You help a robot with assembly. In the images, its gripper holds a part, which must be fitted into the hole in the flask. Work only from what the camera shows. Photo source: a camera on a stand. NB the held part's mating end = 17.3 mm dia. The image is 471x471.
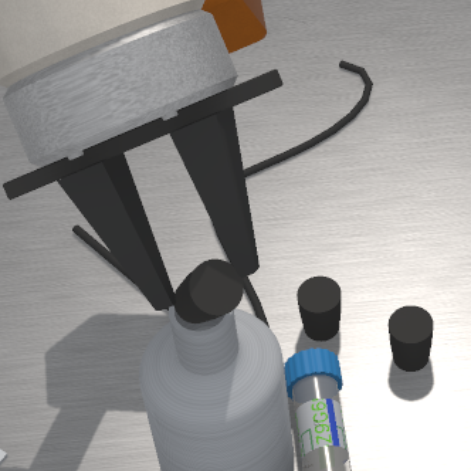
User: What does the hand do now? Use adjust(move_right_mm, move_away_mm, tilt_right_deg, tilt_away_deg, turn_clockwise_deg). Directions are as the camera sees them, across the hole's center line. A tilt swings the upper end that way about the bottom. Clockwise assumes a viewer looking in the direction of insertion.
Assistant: adjust(1.4, 0.8, -19, 28, 0)
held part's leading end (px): (195, 301)
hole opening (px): (200, 309)
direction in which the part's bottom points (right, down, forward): [-0.43, 0.36, 0.83]
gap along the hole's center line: 6.0 mm
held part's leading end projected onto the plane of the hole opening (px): (197, 311)
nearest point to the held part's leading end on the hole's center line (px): (198, 298)
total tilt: 34 deg
